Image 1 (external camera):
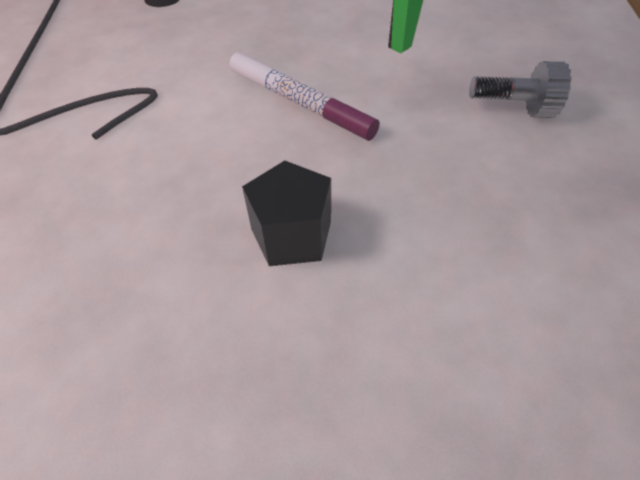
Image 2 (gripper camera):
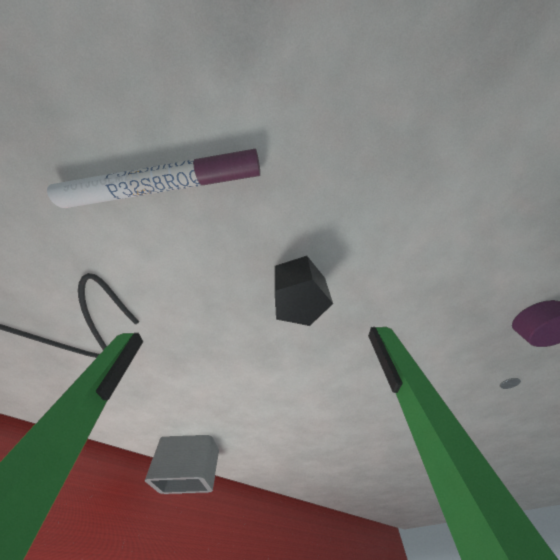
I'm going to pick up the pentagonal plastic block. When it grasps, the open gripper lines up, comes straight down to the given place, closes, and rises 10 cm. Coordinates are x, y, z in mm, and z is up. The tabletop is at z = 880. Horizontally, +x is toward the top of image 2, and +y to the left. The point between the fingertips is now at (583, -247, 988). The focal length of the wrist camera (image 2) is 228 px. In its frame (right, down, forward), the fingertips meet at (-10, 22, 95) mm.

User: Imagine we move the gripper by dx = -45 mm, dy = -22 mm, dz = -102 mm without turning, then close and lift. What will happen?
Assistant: It's held firmly, and lifts cleanly.
